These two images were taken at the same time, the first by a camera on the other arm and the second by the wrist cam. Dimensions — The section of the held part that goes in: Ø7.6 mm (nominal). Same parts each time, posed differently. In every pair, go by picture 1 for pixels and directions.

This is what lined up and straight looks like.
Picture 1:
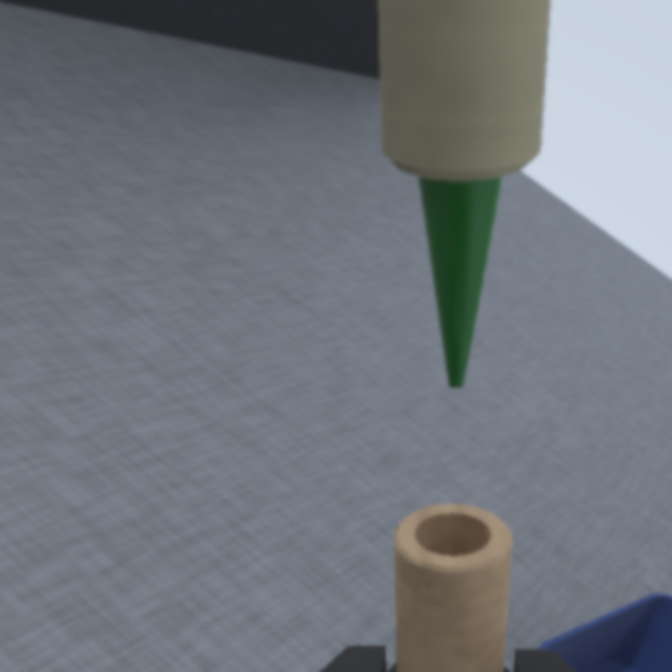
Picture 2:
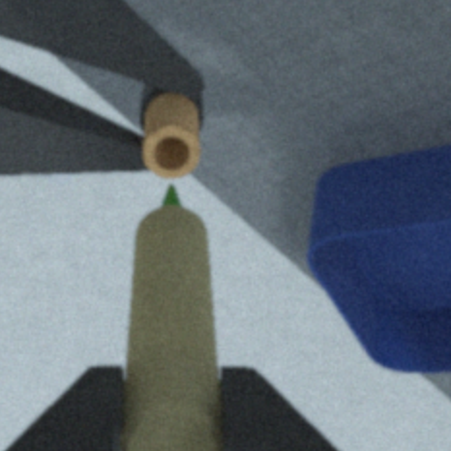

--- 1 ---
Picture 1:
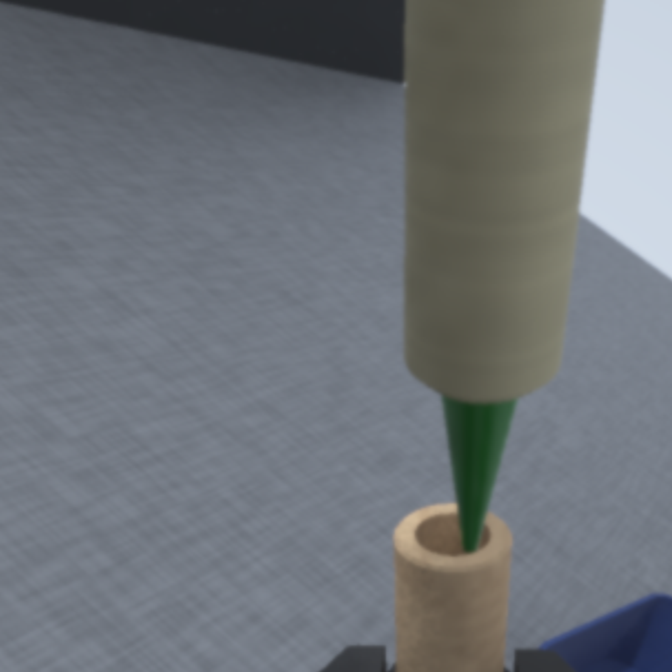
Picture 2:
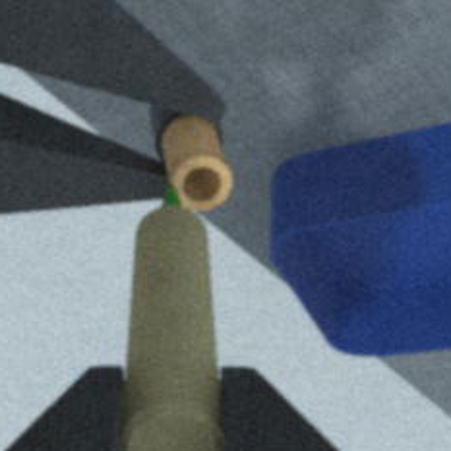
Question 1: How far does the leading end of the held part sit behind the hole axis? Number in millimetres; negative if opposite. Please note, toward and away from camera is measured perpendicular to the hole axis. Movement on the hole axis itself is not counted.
-6
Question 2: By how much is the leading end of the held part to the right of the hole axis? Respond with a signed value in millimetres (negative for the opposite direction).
+2
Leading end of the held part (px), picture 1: (469, 548)

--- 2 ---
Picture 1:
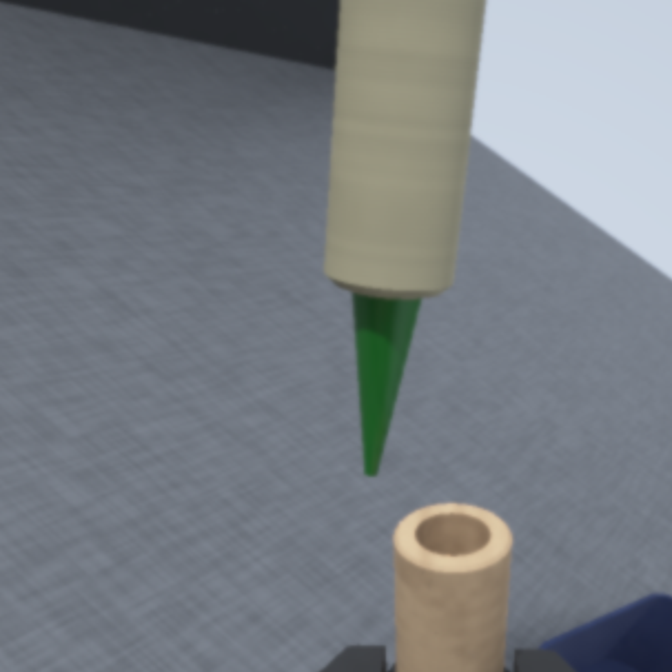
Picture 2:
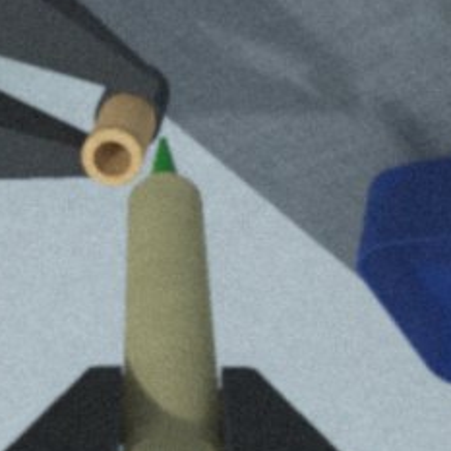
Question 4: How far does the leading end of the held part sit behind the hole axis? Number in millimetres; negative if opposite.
+8
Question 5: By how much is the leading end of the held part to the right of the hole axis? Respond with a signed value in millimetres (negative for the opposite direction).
-9
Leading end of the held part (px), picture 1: (370, 474)

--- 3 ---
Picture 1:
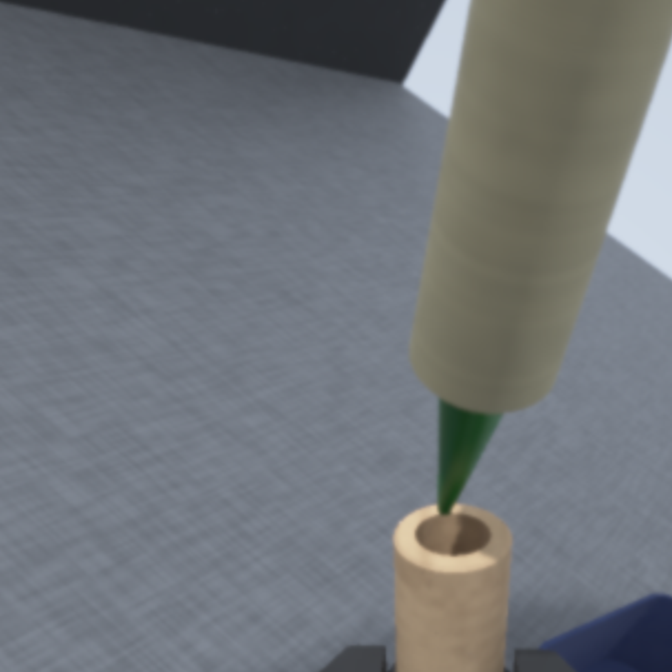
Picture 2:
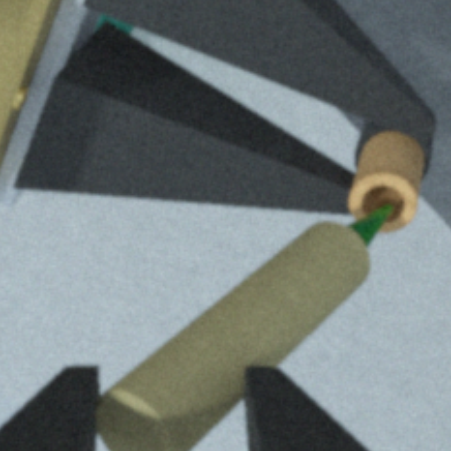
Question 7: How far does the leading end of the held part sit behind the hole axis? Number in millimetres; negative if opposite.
+1
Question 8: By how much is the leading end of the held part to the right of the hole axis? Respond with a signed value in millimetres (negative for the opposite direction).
-1
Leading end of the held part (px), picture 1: (444, 510)

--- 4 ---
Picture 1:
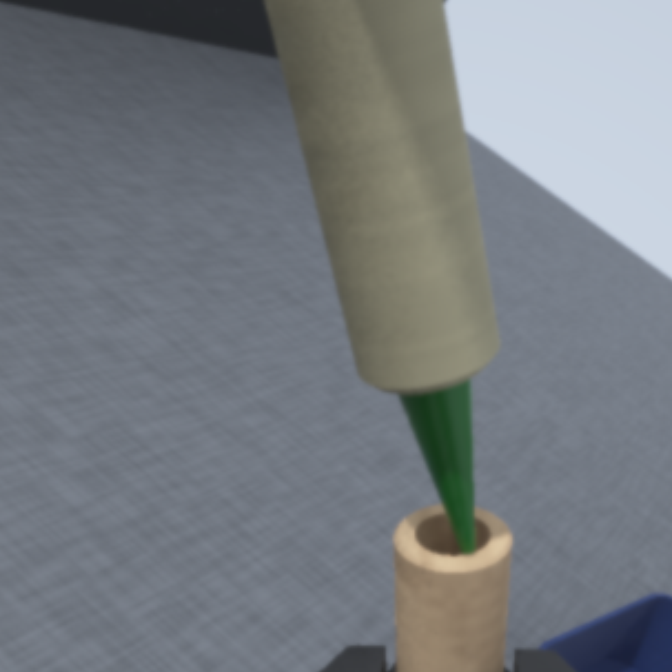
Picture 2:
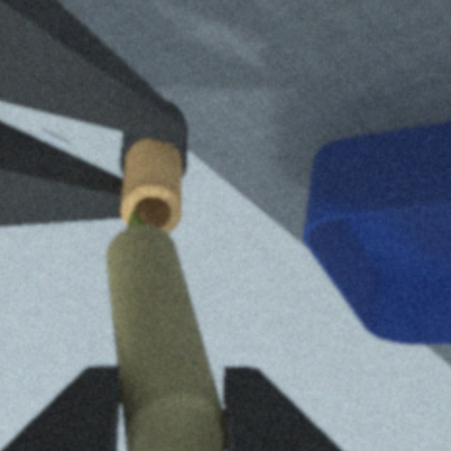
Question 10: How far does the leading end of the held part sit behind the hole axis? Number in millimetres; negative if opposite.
-3
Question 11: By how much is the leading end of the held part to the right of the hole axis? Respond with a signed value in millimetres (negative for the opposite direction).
+2
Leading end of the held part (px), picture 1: (468, 550)

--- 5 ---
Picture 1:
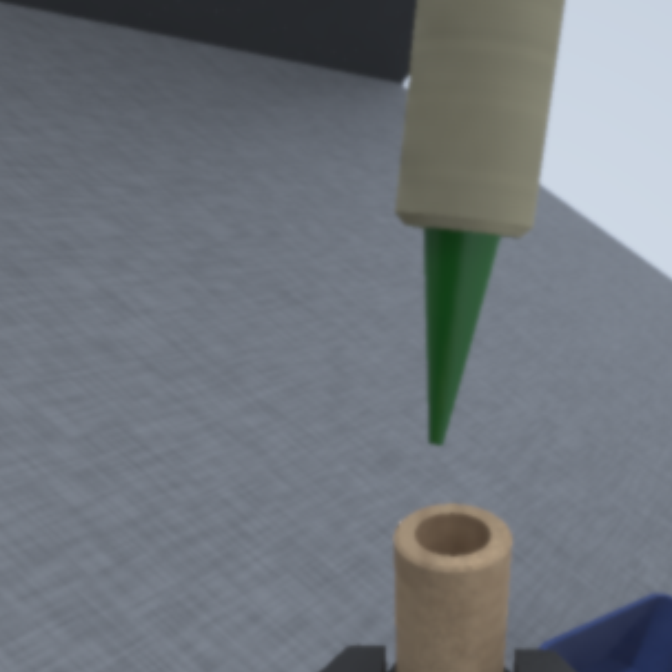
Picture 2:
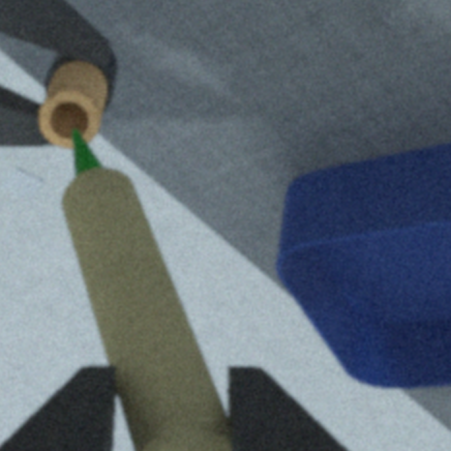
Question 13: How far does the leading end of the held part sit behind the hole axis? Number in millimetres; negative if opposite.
+2
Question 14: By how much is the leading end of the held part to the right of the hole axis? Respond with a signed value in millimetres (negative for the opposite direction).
-2
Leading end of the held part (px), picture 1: (435, 443)
